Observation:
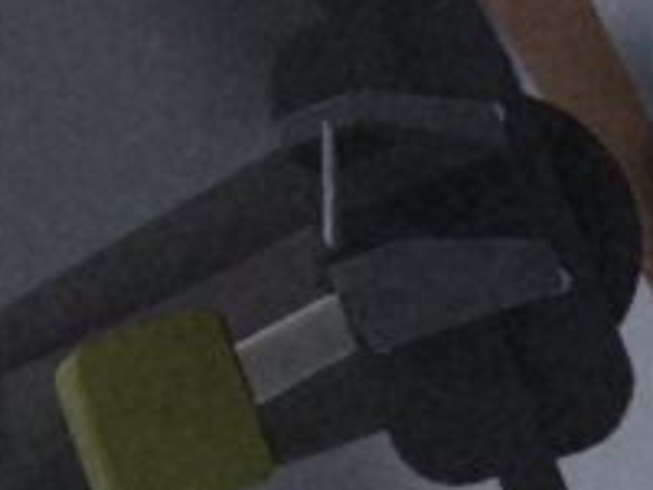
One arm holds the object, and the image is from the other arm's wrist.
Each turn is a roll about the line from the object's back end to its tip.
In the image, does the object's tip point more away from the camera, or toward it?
toward

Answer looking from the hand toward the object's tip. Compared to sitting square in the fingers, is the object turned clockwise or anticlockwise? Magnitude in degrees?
18° anticlockwise

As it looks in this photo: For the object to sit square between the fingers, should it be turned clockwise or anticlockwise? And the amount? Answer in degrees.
18° anticlockwise
